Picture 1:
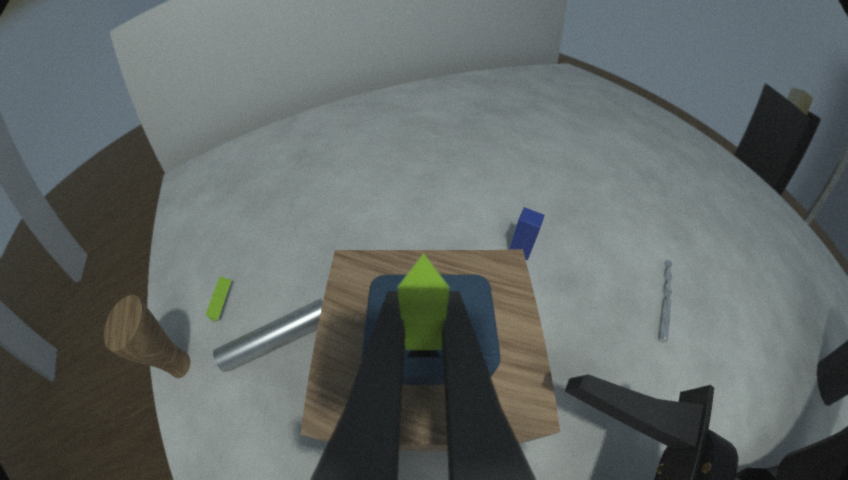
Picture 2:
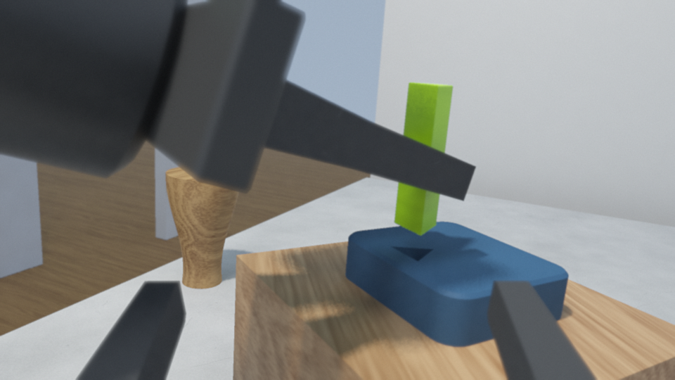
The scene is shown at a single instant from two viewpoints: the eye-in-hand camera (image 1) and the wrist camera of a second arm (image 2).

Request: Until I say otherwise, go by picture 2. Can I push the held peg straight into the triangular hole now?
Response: Yes. It's lined up and straight, so guide it straight in.
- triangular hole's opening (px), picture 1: (423, 348)
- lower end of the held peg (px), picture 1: (423, 341)
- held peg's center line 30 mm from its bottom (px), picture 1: (423, 292)
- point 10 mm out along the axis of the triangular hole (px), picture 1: (423, 337)
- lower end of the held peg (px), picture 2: (416, 228)
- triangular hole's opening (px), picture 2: (413, 252)
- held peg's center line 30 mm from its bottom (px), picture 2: (429, 114)
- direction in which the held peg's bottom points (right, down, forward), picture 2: [-0.07, 0.97, 0.23]
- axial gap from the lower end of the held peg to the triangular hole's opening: 6.7 mm
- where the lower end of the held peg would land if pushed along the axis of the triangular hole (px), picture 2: (414, 252)
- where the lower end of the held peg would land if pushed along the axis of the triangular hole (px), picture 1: (423, 348)
